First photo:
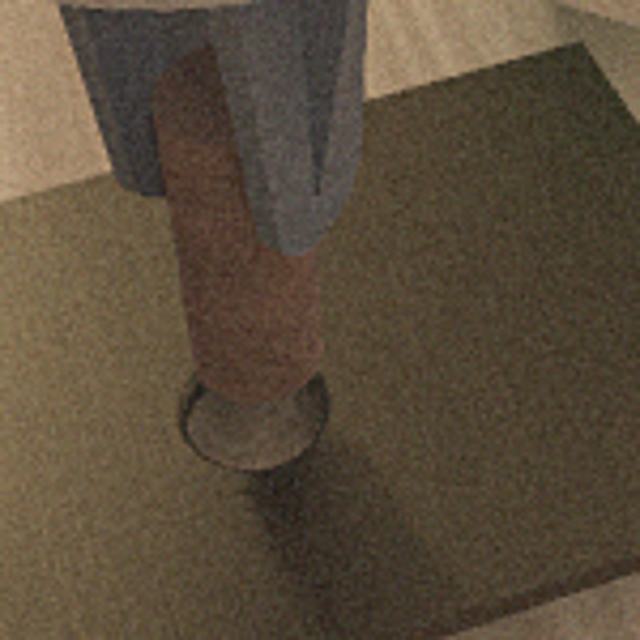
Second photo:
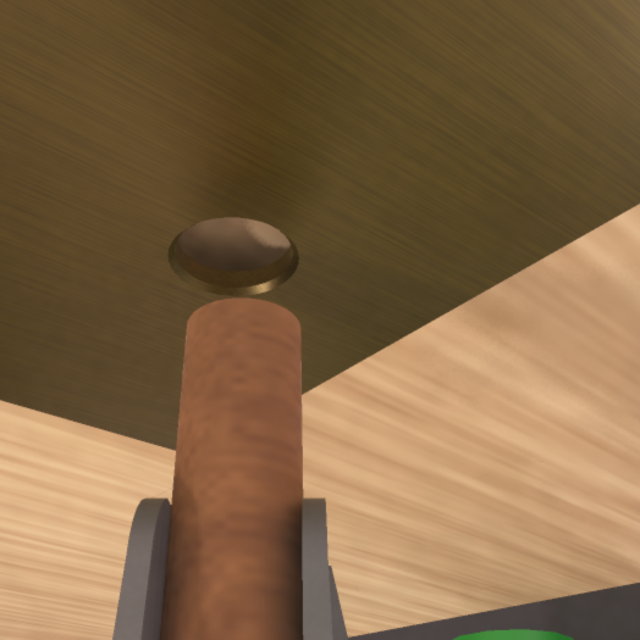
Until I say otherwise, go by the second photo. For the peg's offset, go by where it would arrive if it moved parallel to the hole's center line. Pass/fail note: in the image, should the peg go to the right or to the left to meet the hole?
To the left
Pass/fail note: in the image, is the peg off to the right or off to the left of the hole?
Off to the right
